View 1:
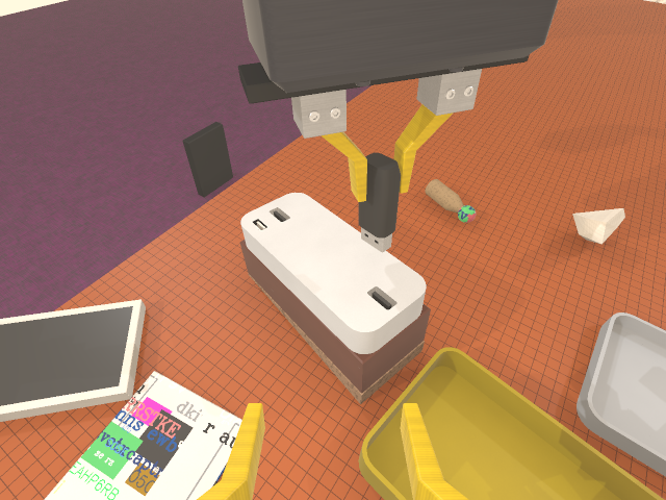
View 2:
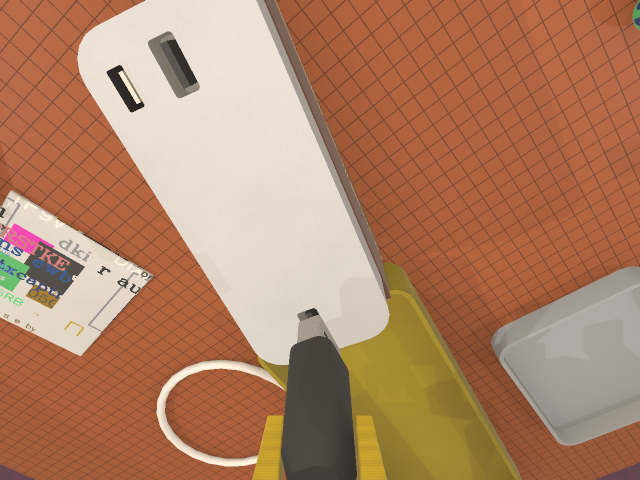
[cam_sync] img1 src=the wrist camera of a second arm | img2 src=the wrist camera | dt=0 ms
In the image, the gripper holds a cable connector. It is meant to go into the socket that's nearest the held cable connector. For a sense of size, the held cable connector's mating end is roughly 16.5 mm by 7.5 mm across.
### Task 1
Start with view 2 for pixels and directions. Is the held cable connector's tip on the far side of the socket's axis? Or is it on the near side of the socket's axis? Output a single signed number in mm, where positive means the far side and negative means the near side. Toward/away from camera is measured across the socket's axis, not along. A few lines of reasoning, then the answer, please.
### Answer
View 2: tip at (319,337), socket at (314,327)
View 1: tip at (375,242), socket at (381,297)
Let g be the gap along the axis, d the offset away from view 2's camera, and s the offset to the right in view 2
s ≈ 1.8 mm
In view 2 it looks 3.0 mm out along the axis: 0.62 g + 0.78 d - 0.01 s = 3.0
In view 1 it looks 29.4 mm out along the axis: 0.64 g - 0.69 d + 0.33 s = 29.4
Solving: g = 26.5 mm, d = -17.2 mm
Answer: -17.2
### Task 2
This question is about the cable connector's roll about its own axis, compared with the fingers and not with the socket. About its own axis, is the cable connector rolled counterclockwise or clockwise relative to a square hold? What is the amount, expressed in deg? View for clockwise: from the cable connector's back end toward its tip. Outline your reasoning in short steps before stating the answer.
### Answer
Across its tip, its midline runs from (308,341) to (330,333)
Square in the fingers, that would run from (307,337) to (331,337)
So it's rolled about 25° counterclockwise
Answer: Counterclockwise, 25 degrees
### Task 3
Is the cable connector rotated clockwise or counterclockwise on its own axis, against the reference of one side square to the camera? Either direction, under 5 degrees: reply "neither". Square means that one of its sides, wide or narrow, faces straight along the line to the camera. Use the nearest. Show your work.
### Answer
Across its tip, its midline runs from (308,341) to (330,333)
Square to the camera, that would run from (307,337) to (331,337)
So it's rolled about 25° counterclockwise
Answer: Counterclockwise
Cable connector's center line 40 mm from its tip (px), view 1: (379,179)
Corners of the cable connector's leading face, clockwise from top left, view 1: (360,238), (369,232), (391,246), (382,253)
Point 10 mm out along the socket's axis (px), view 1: (382,285)
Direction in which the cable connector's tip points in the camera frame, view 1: [0.04, 0.73, 0.68]
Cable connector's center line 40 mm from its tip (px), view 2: (319,450)
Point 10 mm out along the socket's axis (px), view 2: (314,344)
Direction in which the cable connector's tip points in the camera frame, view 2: [0.00, -0.46, 0.89]
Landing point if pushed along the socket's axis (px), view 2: (319,290)
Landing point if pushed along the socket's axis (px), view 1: (373,275)
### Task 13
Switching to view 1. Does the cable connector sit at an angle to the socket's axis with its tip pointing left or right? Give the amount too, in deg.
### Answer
0 degrees
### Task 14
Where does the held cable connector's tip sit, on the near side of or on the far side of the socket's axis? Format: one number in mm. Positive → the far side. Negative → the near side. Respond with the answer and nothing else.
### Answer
16.3
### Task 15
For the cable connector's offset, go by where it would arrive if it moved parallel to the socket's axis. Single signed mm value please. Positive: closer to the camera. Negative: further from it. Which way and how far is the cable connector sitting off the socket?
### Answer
-16.3
